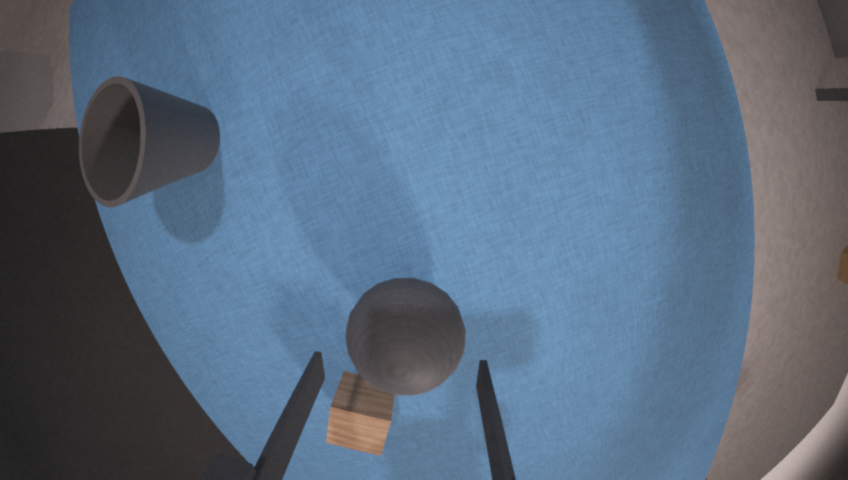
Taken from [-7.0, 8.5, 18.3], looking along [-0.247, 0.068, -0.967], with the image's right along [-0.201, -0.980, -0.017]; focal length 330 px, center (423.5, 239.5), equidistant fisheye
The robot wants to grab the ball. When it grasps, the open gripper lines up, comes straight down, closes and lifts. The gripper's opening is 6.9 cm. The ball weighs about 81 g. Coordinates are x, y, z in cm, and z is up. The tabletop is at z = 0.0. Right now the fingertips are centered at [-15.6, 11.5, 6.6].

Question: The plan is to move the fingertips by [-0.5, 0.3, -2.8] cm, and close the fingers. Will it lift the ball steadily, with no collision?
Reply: Yes.

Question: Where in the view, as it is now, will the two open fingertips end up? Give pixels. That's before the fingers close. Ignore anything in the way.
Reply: [337, 341] and [467, 348]

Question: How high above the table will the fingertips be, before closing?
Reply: 3.8 cm

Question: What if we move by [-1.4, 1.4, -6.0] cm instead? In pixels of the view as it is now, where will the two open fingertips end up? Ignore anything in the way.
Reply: [336, 329] and [445, 335]

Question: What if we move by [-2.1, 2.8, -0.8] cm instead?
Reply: [294, 390] and [424, 402]
